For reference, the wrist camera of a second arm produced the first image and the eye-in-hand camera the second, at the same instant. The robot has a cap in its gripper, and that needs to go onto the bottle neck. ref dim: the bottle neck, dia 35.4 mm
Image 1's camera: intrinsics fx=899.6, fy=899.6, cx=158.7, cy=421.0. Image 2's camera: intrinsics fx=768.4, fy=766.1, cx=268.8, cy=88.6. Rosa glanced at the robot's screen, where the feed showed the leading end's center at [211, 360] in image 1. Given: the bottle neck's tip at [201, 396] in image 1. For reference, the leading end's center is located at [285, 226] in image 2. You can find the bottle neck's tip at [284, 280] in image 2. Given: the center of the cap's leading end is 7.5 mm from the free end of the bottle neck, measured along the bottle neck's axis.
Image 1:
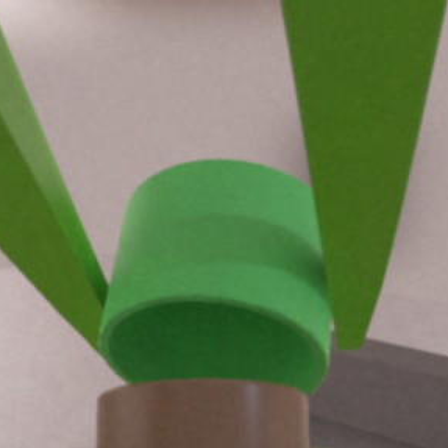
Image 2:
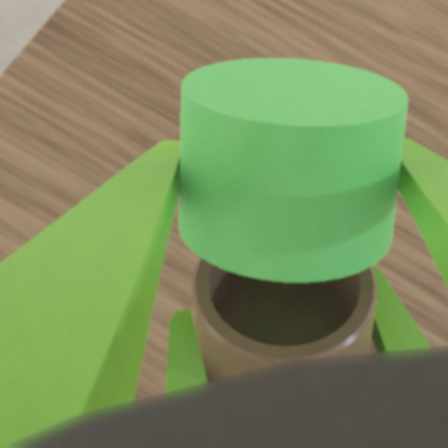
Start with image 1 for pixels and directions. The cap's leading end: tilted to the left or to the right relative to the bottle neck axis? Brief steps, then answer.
Leading end at [211, 360]
20 mm back along its center line: [224, 268]
If it were straight, that would be at [210, 251]
The difference has a component of 14.1 px to the right
At about 5.47 px/mm, that's 14.1 / 5.47 = 2.6 mm
Its back end leans asin(2.6 / 20) = 7° that way, so its leading end points to the left
=> left
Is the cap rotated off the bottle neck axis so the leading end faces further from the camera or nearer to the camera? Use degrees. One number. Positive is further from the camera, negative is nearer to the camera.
-19
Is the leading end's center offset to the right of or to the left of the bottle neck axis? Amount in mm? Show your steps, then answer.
Leading end at [211, 360], bottle neck at [201, 396]
Gap along the axis ≈ 7.5 mm
Pushed straight on, it lands at [211, 402]
Its miss has a component of 10.3 px to the right
Scale that way ≈ 5.82 px/mm
Offset = 10.3 / 5.82 = 1.8 mm
=> 1.8 mm right
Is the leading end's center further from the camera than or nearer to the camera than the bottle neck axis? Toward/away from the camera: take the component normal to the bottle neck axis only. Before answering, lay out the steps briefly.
Image 1: leading end at [211, 360], bottle neck at [201, 396]
Image 2: leading end at [285, 226], bottle neck at [284, 280]
Let g be the gap along the axis, d the offset away from image 1's camera, and s the offset to the right in image 1
s ≈ 1.8 mm
In image 1 it looks 6.4 mm out along the axis: 0.99 g - 0.16 d = 6.4
In image 2 it looks 10.1 mm out along the axis: 0.63 g + 0.74 d + 0.22 s = 10.1
Solving: g = 7.5 mm, d = 6.7 mm
=> further
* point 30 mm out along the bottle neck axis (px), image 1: [200, 225]
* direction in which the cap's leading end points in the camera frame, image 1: [-0.15, 0.89, -0.43]
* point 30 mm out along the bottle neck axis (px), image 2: [288, 164]
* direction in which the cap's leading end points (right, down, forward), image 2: [-0.06, 0.95, 0.30]
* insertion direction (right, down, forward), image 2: [-0.01, 0.80, 0.60]
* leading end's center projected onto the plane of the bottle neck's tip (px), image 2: [284, 252]
